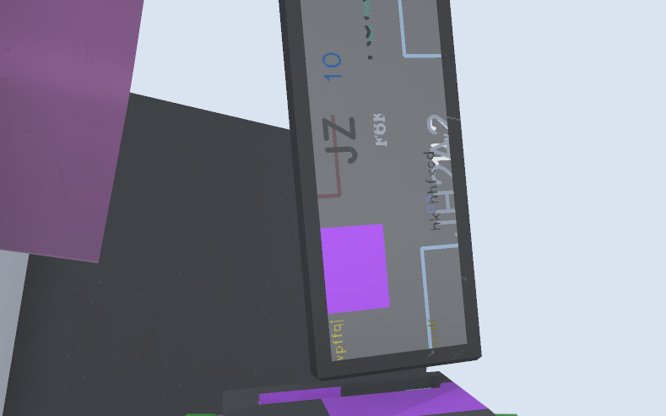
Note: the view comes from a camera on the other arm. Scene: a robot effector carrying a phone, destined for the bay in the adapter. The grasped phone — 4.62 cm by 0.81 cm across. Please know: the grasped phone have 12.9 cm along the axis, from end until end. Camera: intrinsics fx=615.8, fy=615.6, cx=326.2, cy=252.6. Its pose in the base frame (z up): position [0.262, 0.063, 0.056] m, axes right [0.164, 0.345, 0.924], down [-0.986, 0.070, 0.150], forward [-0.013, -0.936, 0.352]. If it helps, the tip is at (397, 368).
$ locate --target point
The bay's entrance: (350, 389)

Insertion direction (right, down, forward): [0.04, 1.00, 0.09]
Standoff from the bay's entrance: 3.5 mm
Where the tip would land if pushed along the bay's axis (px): (398, 381)
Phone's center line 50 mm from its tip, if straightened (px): (392, 183)
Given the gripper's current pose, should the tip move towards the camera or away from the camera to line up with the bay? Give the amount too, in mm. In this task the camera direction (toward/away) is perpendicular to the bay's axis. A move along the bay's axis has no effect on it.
Towards, 6.0 mm
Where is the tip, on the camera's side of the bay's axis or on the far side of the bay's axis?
Far side
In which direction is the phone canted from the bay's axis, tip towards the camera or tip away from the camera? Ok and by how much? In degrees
Towards, 5.5°
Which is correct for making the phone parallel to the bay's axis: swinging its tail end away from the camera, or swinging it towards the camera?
Towards
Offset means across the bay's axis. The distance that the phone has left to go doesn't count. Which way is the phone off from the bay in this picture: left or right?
right
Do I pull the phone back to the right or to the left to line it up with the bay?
left
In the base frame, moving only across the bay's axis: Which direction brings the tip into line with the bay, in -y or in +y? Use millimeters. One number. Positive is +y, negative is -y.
+0.3
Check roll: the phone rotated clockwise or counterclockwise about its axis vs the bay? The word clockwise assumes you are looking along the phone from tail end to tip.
Counterclockwise
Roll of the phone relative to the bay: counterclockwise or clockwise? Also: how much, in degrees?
Counterclockwise, 4.3°
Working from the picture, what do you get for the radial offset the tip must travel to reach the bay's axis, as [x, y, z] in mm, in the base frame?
[-3.0, 0.3, -13.7]
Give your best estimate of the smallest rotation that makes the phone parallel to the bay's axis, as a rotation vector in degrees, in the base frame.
[1, -1, 6]
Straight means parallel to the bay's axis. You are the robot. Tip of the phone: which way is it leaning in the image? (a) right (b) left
a
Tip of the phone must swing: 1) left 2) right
1
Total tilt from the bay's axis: 6.3°
